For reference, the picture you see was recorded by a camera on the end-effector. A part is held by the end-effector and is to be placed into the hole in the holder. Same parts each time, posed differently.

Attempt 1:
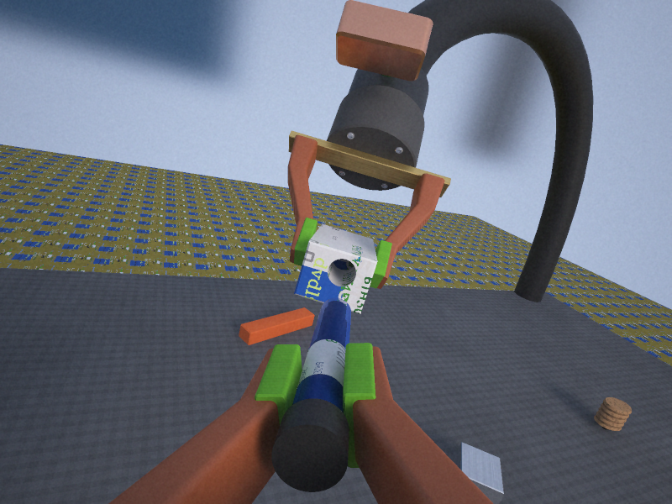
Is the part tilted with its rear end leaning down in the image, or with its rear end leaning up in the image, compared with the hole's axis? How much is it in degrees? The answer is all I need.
0 deg

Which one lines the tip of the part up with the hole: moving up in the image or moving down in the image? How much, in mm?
Up, 3.8 mm

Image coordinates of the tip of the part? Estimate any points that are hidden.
(335, 311)

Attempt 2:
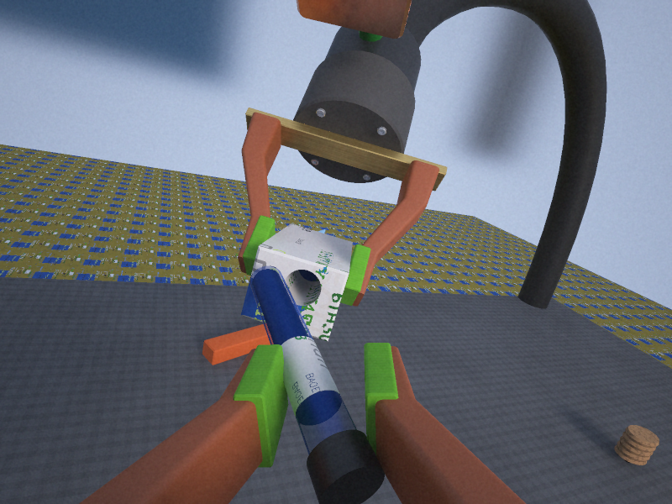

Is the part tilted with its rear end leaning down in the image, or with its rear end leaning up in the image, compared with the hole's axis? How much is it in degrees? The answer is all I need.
Down, 19 deg

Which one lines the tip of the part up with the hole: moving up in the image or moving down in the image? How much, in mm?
Down, 6.2 mm

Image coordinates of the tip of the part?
(265, 278)

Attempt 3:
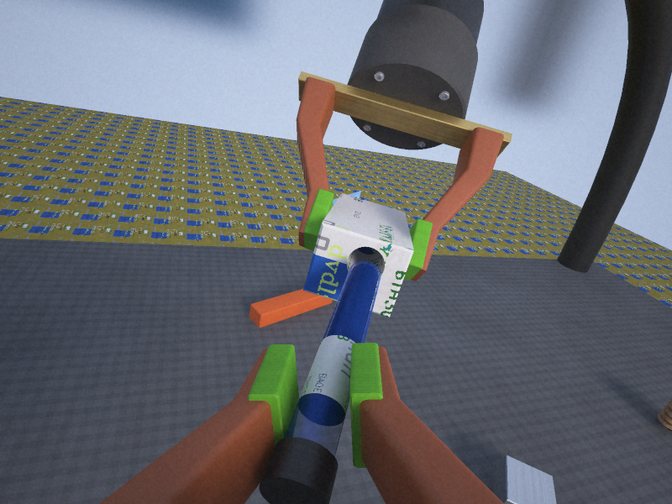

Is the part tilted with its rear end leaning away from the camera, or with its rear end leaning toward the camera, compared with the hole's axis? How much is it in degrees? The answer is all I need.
Away, 15 deg

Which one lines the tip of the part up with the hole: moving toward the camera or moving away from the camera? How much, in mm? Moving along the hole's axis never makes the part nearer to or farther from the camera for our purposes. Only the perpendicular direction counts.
Toward, 1.1 mm

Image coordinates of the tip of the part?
(365, 273)

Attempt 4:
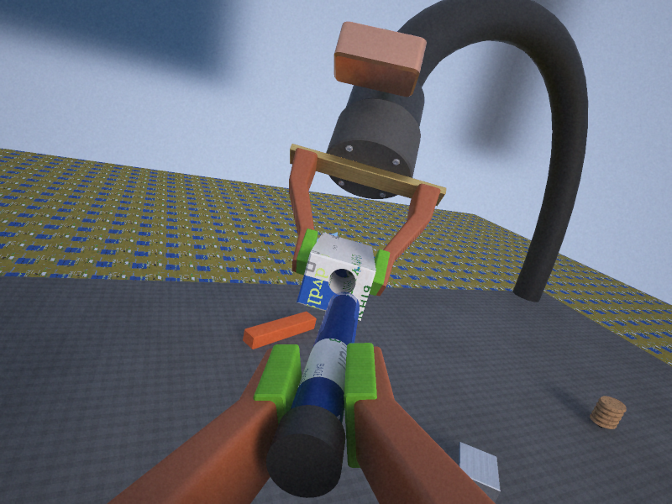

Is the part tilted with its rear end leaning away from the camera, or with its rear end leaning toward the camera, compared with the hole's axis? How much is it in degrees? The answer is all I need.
Away, 3 deg

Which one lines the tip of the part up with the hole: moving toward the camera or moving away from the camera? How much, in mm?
Away, 7.6 mm

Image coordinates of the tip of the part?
(344, 305)

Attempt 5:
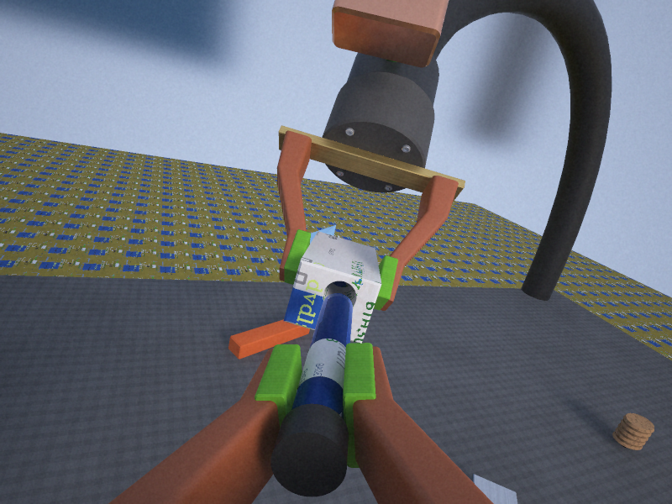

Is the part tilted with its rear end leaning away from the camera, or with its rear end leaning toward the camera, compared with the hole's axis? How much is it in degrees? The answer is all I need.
Away, 1 deg

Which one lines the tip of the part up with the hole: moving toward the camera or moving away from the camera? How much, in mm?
Away, 2.4 mm

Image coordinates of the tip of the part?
(337, 306)

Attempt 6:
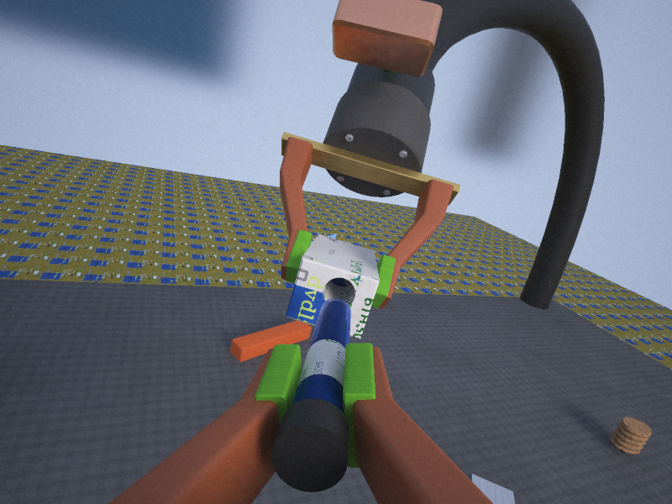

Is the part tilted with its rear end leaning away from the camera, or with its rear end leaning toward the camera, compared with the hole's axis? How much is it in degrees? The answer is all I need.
0 deg

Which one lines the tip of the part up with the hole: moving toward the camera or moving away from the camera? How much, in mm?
0.0 mm

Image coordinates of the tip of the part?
(335, 311)

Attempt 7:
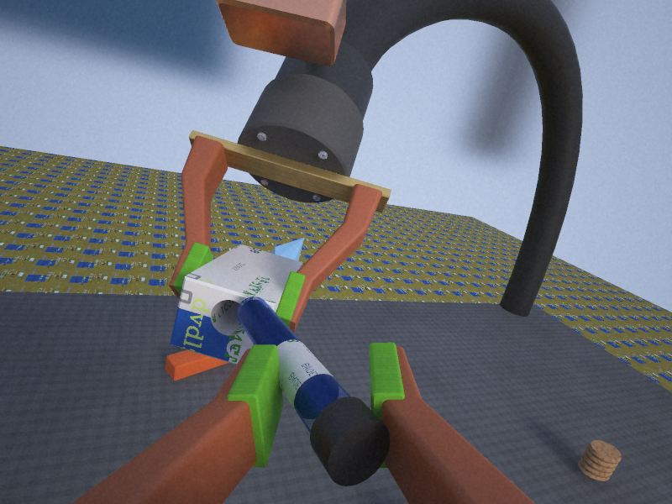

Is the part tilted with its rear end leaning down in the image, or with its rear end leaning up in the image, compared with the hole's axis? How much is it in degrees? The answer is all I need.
Down, 3 deg

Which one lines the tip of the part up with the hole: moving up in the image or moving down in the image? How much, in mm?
Down, 4.5 mm

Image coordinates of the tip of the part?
(252, 311)

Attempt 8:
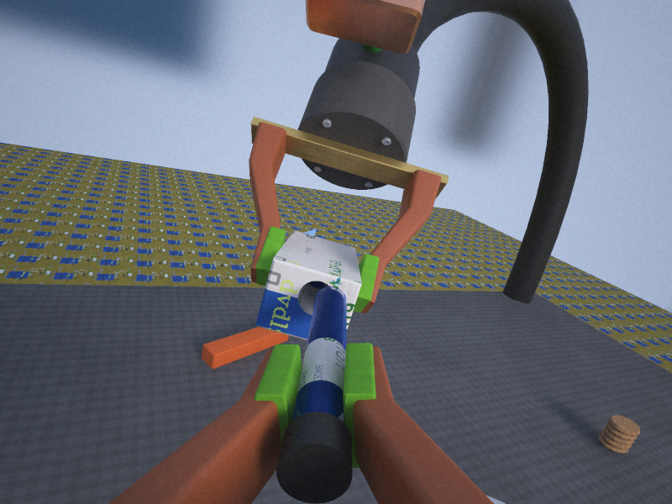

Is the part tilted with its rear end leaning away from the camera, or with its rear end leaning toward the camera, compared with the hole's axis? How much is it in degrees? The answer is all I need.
Away, 5 deg

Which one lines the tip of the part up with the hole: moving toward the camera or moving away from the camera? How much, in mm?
Away, 2.0 mm

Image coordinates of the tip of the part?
(330, 299)
